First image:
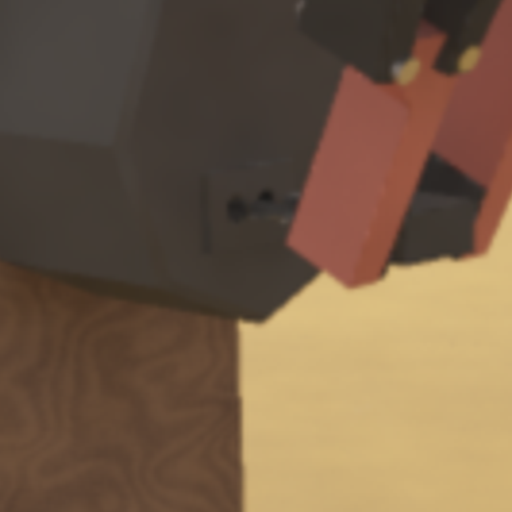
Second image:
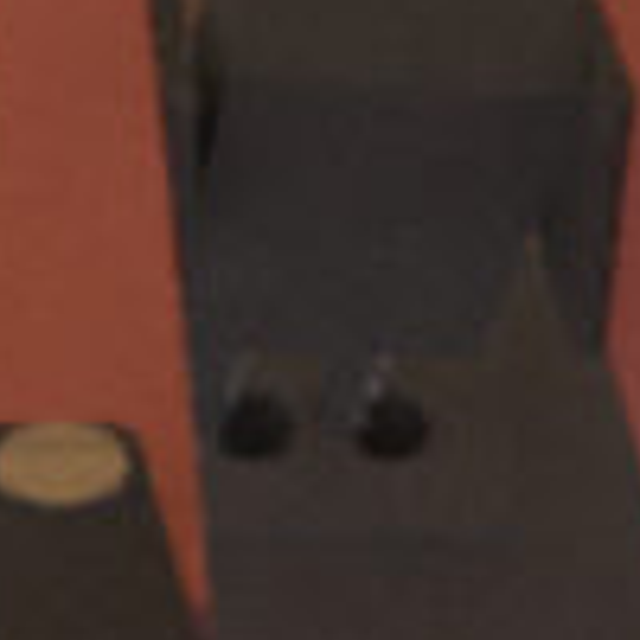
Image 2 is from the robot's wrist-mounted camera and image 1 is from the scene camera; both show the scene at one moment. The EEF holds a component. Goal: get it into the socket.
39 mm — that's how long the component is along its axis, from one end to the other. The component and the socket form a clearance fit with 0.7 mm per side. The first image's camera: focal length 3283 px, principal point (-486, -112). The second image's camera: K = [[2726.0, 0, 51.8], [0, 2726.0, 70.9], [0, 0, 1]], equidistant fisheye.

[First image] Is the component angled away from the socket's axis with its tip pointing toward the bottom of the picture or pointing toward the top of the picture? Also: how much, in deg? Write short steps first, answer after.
Tip at (272, 205)
30 mm back along its center line: (400, 227)
If it were straight, that would be at (410, 225)
The difference has a component of 3.4 px toward the bottom of the picture
At about 5.92 px/mm, that's 3.4 / 5.92 = 0.6 mm
Its rear end leans asin(0.6 / 30) = 1° that way, so its tip points toward the top of the picture
Answer: Up, 1°
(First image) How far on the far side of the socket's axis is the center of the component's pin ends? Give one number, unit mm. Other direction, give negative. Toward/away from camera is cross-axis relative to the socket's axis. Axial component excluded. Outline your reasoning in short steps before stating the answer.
The first image: tip at (272, 205), socket at (252, 206)
The second image: tip at (270, 407), socket at (322, 423)
Let g be the gap along the axis, d the offset away from the first image's camera, and s the offset downward in the first image
s ≈ -0.6 mm
In the first image it looks 3.4 mm out along the axis: 0.76 g + 0.65 d = 3.4
In the second image it looks -3.1 mm across the axis (right is positive): -1.0 d + 0.02 s = -3.1
Solving: g = 1.8 mm, d = 3.1 mm
Answer: 3.1
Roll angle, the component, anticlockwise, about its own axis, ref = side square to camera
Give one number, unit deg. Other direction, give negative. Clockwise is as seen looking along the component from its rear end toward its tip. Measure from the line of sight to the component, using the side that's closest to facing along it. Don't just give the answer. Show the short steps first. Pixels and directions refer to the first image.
Across its tip, its midline runs from (272, 197) to (273, 213)
Square to the camera, that would run from (273, 197) to (271, 214)
So it's rolled about 15° anticlockwise
Answer: 15
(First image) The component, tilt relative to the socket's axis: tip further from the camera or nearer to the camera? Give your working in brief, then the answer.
If it were straight, the component would be seen about 50° from end-on
It's seen about 45° from end-on
Its rear end leans 50 - 45 = 5° nearer to the camera, so its tip points further from the camera
Answer: Further
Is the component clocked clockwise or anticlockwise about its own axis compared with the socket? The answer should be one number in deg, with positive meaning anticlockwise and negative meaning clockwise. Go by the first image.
1
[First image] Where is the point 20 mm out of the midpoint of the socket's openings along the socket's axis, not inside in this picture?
(343, 219)
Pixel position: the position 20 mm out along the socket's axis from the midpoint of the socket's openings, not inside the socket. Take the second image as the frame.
(356, 243)
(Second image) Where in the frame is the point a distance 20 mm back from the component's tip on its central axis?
(332, 224)
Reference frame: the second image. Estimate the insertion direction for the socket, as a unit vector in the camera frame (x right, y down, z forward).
[0.00, 0.58, 0.81]
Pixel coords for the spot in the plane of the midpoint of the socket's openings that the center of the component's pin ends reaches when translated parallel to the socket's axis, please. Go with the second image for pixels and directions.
(268, 421)
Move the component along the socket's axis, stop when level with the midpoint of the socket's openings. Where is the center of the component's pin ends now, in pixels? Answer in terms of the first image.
(264, 204)
